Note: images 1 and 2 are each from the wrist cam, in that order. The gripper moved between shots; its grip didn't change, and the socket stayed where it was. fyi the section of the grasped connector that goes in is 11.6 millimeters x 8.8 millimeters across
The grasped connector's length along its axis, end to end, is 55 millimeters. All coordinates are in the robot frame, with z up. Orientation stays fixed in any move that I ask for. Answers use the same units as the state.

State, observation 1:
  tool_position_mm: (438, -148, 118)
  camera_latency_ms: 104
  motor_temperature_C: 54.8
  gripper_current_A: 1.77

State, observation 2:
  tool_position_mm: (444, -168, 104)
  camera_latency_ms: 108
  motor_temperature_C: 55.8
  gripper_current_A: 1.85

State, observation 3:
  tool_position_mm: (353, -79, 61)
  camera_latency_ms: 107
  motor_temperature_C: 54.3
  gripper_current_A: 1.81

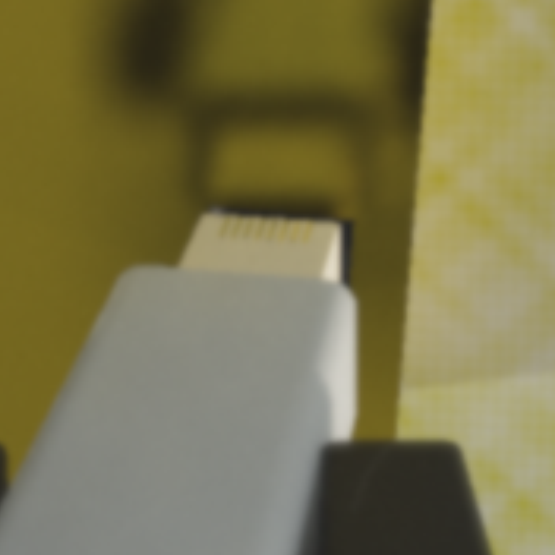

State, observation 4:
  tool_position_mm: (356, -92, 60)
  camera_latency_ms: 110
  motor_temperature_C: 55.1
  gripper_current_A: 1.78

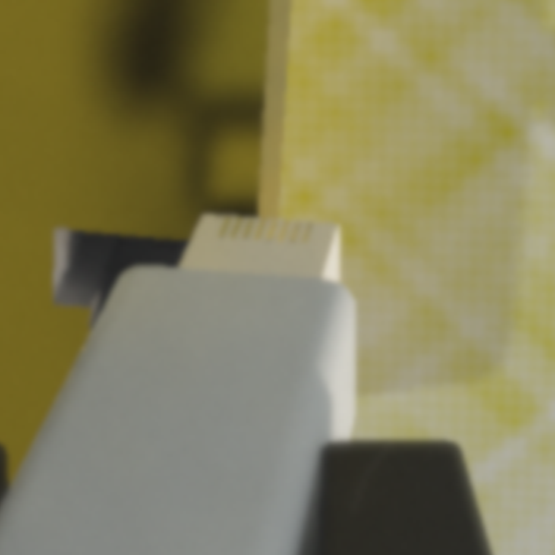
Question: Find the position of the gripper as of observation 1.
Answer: (438, -148, 118)

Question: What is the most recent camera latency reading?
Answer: 110 ms

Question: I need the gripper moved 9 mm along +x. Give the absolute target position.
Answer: (365, -92, 60)
